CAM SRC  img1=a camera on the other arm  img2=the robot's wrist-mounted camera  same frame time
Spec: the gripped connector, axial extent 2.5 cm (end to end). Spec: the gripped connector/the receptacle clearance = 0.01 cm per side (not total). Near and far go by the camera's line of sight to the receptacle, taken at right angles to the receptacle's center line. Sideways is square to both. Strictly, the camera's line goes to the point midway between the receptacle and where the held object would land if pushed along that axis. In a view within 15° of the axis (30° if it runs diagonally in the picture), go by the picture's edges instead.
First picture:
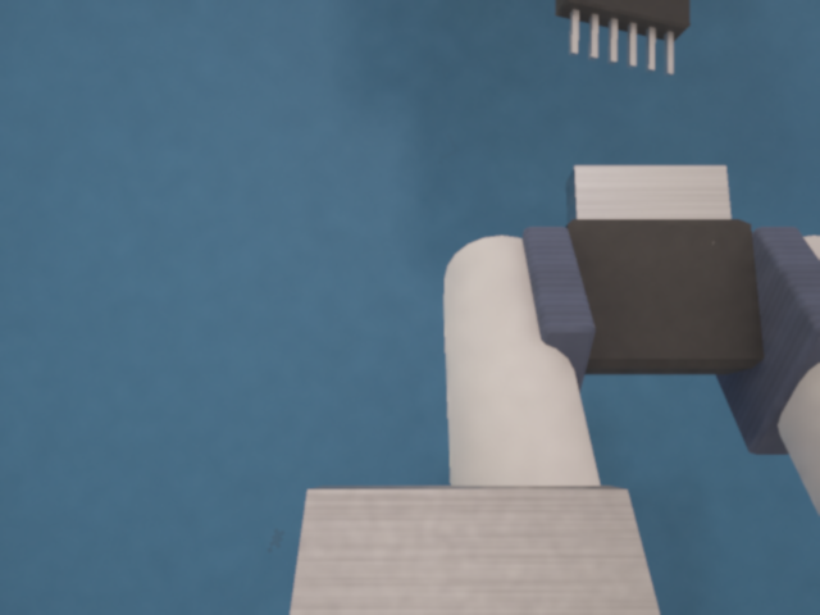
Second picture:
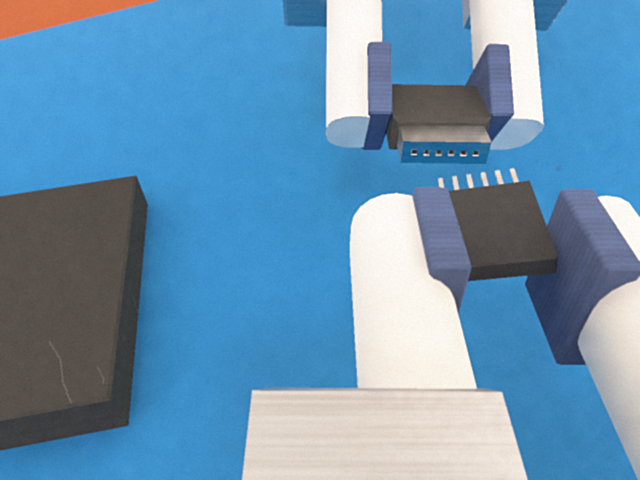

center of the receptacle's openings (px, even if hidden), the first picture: (643, 174)
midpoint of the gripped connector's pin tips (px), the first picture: (621, 64)
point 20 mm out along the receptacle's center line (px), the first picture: (633, 27)
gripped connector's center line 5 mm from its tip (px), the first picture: (622, 28)
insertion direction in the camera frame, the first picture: [0.00, 0.98, -0.19]
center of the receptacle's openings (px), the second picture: (445, 152)
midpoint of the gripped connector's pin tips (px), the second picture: (475, 175)
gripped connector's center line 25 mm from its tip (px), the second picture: (499, 271)
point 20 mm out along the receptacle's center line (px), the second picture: (465, 213)
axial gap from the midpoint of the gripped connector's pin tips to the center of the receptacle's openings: 12.8 mm
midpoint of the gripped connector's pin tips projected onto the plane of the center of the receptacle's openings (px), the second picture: (461, 139)
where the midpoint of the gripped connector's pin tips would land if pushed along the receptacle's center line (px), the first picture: (628, 164)
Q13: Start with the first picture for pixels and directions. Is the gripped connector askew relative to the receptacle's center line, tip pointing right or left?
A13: left
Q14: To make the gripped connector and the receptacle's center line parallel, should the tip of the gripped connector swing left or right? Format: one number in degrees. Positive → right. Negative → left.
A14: +4
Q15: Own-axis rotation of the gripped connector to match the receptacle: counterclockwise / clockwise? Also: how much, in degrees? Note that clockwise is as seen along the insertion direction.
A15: clockwise, 13°
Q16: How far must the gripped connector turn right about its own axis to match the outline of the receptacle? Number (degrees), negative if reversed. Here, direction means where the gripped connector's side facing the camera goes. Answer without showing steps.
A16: -13
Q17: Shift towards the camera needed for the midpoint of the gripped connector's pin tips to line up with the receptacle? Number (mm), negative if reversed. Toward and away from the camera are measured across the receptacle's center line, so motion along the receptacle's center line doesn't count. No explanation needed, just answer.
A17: -3.9
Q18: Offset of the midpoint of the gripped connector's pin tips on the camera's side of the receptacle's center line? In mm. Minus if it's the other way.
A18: +3.9
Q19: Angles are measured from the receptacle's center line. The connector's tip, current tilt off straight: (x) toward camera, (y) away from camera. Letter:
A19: x
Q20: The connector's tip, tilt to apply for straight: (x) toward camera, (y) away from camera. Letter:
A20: y
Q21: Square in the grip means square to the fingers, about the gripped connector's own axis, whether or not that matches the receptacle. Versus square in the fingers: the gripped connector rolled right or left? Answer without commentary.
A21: right
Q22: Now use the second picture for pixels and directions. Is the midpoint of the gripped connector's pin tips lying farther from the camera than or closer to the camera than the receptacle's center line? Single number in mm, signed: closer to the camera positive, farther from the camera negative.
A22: +1.6
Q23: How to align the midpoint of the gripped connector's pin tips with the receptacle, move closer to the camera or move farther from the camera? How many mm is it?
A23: farther, 1.6 mm
